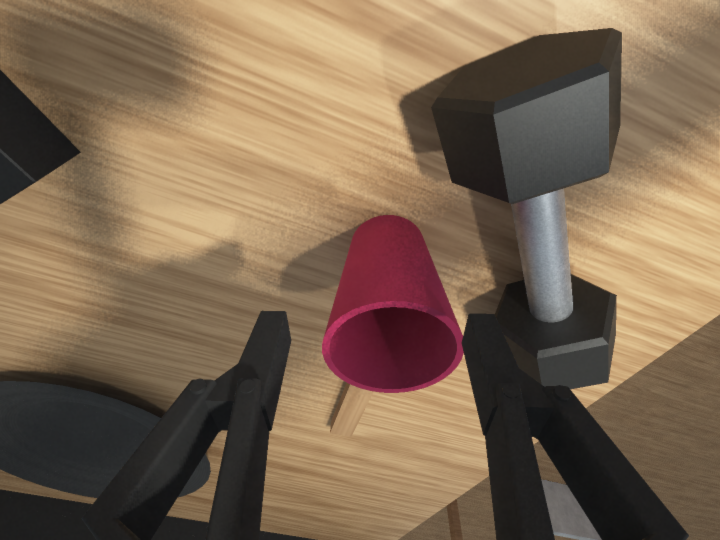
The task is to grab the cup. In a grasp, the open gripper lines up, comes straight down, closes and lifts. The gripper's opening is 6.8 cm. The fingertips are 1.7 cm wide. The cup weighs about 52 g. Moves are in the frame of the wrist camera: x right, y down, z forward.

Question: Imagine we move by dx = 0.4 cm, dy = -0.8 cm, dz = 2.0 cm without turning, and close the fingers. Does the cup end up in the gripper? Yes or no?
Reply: No

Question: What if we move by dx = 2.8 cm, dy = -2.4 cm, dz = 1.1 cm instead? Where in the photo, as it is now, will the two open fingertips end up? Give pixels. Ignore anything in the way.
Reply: (361, 265) and (526, 267)

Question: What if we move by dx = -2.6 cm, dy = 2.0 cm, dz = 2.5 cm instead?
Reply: (240, 363) and (390, 366)

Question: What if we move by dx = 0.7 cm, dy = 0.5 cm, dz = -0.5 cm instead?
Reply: (306, 343) and (488, 346)

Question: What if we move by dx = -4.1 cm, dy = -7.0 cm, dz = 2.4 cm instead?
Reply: (208, 164) and (359, 164)
